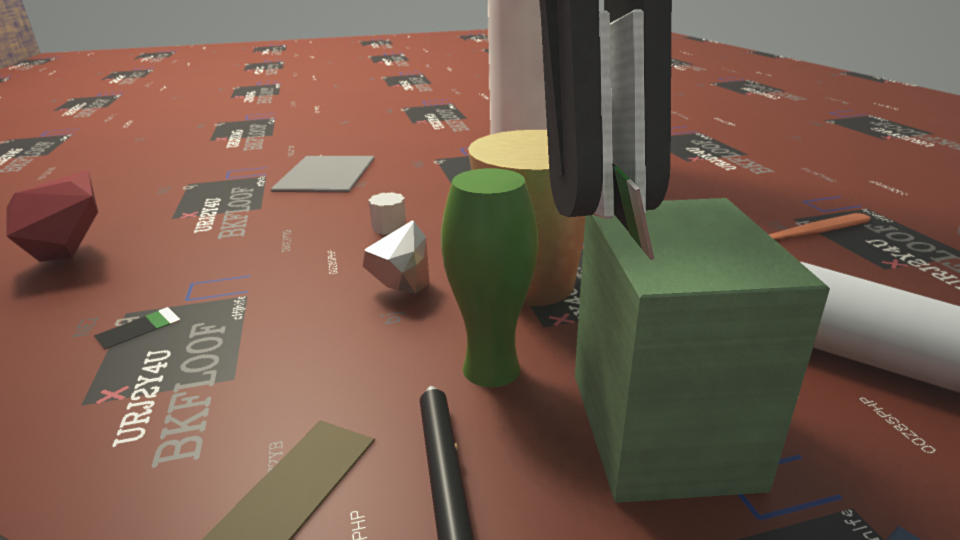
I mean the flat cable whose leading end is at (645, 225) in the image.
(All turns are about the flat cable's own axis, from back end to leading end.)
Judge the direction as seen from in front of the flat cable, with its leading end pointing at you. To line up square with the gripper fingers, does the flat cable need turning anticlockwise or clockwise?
Clockwise
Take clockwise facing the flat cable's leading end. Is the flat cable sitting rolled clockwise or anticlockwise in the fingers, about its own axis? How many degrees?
18° anticlockwise
